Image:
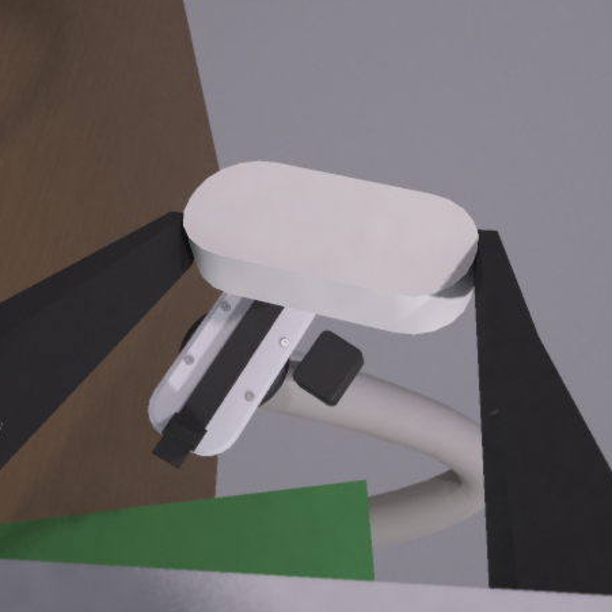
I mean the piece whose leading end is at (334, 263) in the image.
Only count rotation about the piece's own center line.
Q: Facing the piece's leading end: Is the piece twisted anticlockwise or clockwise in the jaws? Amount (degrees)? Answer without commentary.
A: 12° anticlockwise
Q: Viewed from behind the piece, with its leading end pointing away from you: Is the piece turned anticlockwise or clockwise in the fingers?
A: Clockwise
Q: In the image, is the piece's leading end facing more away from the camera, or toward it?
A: Away
